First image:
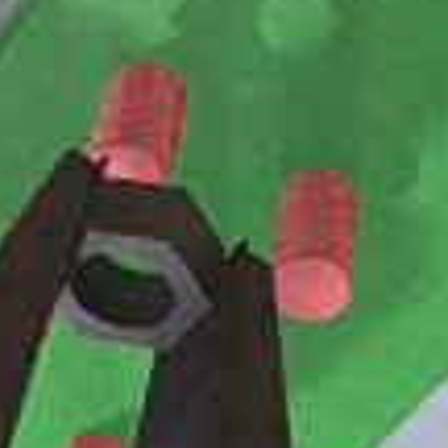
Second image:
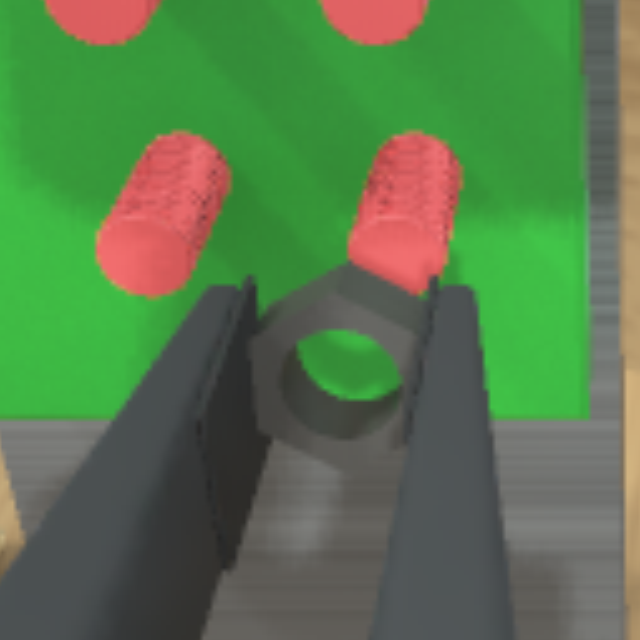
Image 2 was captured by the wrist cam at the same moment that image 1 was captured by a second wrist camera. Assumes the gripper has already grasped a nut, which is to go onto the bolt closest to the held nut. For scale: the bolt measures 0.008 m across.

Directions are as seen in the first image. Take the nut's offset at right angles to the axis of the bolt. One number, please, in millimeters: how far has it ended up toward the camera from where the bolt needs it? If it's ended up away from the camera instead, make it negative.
+1.7 mm
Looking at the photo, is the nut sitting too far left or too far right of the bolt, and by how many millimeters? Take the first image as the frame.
Too far right, 2.7 mm
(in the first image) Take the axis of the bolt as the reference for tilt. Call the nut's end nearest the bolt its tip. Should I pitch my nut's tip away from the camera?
Yes.
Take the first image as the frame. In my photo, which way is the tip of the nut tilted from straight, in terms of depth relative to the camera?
Toward the camera
